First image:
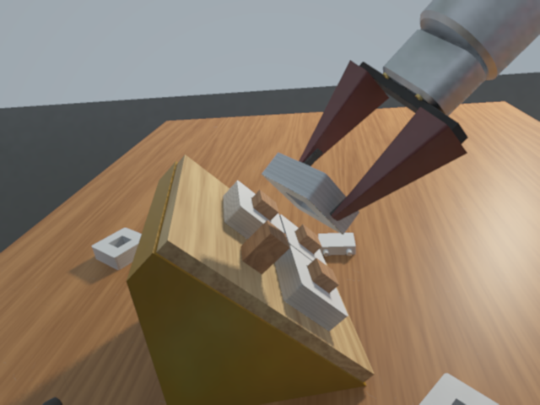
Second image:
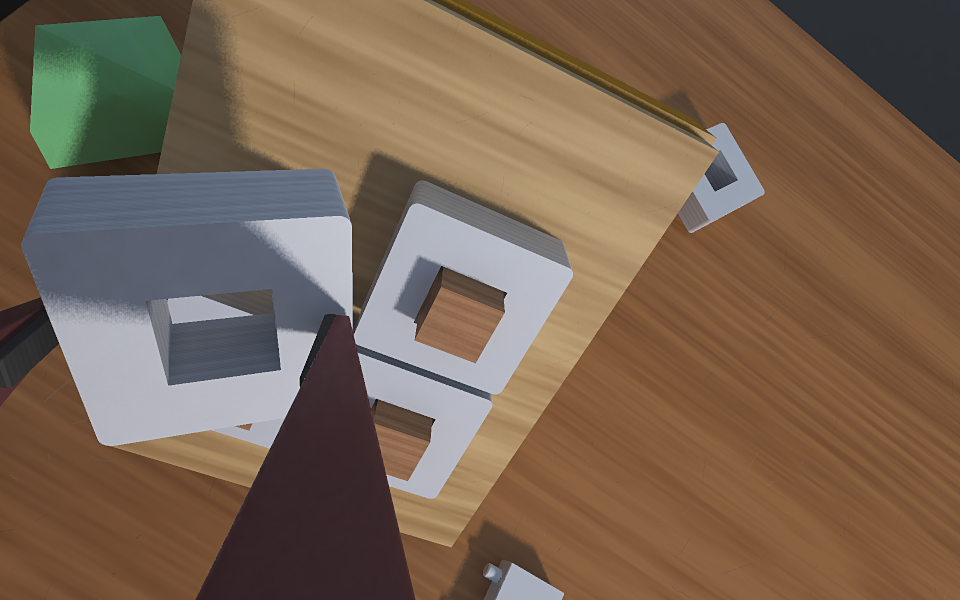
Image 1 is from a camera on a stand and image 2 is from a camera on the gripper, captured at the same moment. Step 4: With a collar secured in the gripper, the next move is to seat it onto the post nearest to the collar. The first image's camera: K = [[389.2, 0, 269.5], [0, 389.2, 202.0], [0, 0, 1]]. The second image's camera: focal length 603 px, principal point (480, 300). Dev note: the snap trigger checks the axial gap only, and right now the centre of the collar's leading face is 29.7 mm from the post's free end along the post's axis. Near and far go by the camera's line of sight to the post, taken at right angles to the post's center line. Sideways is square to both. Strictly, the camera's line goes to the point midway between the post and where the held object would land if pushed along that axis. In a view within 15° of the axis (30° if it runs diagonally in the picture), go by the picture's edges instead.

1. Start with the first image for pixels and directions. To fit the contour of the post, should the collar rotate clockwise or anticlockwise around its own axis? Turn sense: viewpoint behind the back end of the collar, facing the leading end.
Clockwise
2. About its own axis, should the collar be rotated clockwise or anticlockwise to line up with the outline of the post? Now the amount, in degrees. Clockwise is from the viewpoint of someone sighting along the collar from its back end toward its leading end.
19 degrees clockwise
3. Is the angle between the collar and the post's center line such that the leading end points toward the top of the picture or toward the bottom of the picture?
Down
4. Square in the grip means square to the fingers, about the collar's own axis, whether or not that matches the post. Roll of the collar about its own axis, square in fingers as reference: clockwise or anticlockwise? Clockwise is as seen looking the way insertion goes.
Clockwise
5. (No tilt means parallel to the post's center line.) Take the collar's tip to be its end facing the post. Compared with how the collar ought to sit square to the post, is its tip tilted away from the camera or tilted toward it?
Toward it
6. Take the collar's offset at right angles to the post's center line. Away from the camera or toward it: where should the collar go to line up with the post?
Away from it
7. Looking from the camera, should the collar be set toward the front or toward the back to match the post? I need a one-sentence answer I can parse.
It should be set toward the back.
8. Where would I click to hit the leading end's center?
(302, 204)
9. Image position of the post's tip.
(278, 233)
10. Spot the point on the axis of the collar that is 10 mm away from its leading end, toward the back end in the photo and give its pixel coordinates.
(310, 193)
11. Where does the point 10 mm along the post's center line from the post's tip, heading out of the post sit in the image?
(287, 224)
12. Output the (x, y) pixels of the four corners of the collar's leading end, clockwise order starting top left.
(260, 173), (307, 199), (344, 235), (297, 208)
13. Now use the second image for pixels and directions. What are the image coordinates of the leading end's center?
(218, 280)
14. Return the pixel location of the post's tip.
(273, 254)
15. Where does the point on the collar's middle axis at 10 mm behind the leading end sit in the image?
(218, 308)
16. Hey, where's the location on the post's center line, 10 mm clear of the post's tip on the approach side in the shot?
(262, 272)
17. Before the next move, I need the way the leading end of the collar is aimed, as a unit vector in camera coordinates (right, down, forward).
[-0.33, -0.61, 0.72]
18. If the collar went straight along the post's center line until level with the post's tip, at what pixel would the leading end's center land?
(259, 226)
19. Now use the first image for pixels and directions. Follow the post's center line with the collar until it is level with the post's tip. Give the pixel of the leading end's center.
(273, 232)
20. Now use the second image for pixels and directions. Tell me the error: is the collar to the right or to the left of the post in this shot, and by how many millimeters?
To the left, 7.0 millimeters
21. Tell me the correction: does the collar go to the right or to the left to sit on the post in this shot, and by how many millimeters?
To the right, 7.0 millimeters
